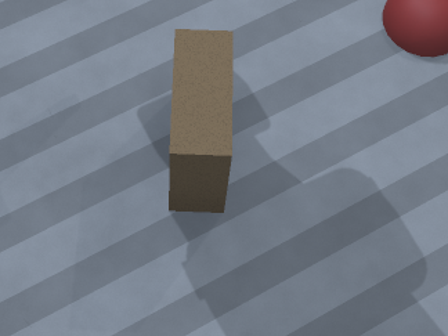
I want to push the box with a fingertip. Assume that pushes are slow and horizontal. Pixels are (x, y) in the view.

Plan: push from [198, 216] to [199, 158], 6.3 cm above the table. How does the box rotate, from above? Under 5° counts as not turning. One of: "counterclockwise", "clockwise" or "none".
none
